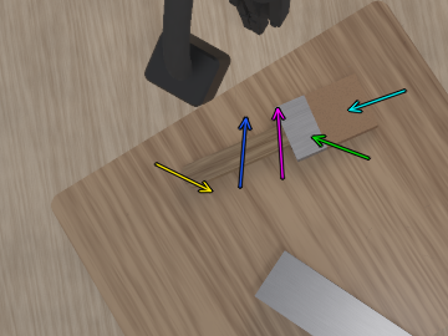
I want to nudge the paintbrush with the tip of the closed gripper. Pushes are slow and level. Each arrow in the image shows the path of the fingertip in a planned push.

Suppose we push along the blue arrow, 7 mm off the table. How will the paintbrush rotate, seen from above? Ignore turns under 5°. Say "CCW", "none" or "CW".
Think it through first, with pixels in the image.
The push goes from (240, 187) to (245, 118).
In the image, it goes mostly up.
The center of mass is at (292, 132).
The push's line passes left of the center of mass.
Pushing up, left of the center of mass, turns it clockwise.
Answer: CW
